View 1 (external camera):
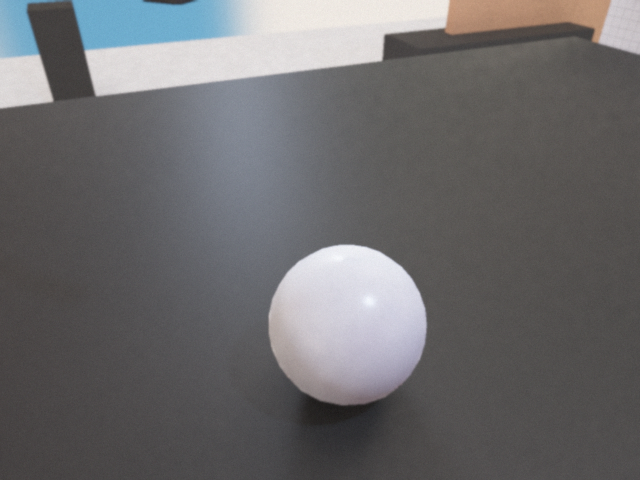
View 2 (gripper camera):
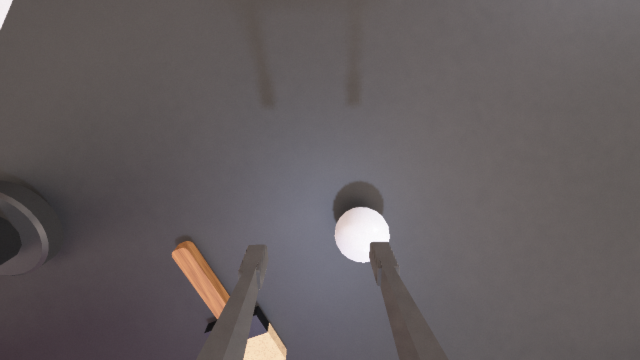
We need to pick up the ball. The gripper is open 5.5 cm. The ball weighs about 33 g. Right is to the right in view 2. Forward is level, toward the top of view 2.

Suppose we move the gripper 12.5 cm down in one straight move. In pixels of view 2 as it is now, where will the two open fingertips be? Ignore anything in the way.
(287, 175) and (346, 173)

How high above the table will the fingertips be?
-1.3 cm

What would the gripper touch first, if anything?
The table

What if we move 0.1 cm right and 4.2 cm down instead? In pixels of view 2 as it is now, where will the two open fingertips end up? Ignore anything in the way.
(278, 216) and (359, 214)

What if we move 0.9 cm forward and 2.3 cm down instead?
(272, 218) and (363, 216)
